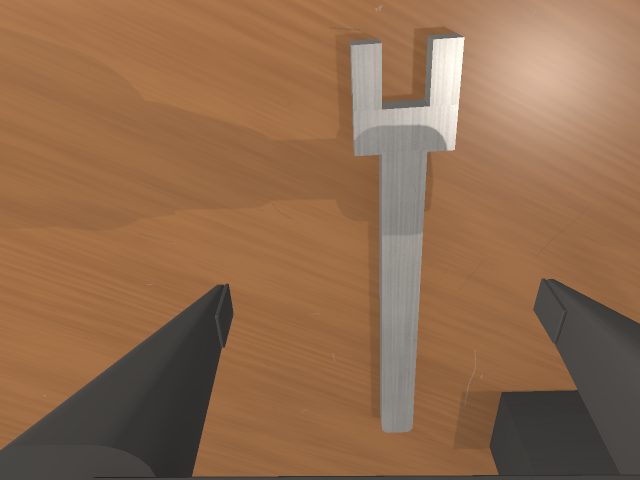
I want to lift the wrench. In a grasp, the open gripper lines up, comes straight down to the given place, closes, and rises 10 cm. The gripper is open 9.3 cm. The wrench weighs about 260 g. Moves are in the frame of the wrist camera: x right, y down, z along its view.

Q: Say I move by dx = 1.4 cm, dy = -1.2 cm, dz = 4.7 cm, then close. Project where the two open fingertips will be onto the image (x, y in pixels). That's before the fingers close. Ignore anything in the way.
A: [288, 254] and [517, 250]

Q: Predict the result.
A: It's held firmly, and lifts cleanly.

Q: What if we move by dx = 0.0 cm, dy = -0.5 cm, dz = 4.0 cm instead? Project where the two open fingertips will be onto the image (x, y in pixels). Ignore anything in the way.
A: [251, 273] and [488, 269]

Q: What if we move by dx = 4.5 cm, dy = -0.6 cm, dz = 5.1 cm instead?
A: [363, 270] and [588, 266]
